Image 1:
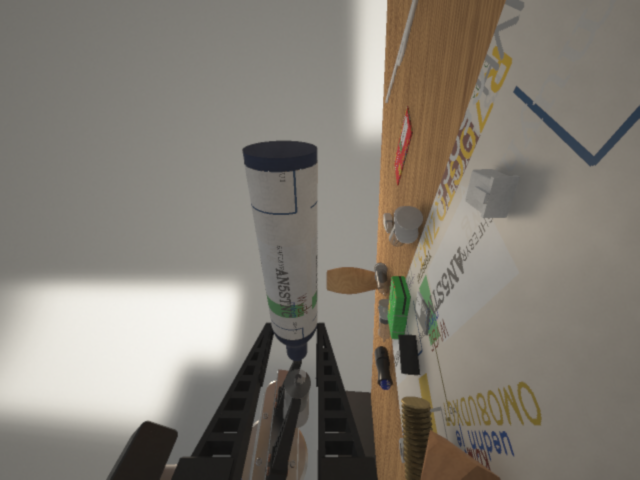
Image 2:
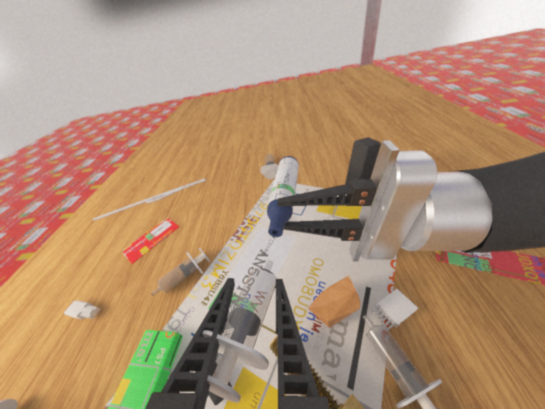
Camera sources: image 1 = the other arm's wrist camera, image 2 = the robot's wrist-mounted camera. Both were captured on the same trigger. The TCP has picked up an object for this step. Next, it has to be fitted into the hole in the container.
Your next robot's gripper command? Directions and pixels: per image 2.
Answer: Tilt the object's rear end 10° right and 3° farther from the camera, pivoting on its leading end. Move the object 0.6 mm left and 0.7 mm farther from the camera. Then push it straight in.
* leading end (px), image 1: [298, 377]
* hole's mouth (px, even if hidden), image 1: [297, 351]
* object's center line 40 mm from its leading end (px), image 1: [297, 394]
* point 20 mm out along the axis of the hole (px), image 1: [298, 368]
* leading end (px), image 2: [270, 262]
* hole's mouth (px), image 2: [275, 232]
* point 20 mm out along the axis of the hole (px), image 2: [271, 252]
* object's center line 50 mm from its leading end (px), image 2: [239, 335]
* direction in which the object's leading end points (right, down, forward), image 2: [0.32, -0.56, 0.77]
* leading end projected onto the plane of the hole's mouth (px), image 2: [276, 232]
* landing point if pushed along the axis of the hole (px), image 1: [296, 352]
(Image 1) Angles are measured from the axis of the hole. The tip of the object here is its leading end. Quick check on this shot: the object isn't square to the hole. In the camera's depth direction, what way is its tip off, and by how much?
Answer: Toward the camera, 10°
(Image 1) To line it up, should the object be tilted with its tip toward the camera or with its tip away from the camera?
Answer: Tilt it 10° with its tip away from the camera.
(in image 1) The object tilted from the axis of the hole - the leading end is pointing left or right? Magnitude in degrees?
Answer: right, 3°
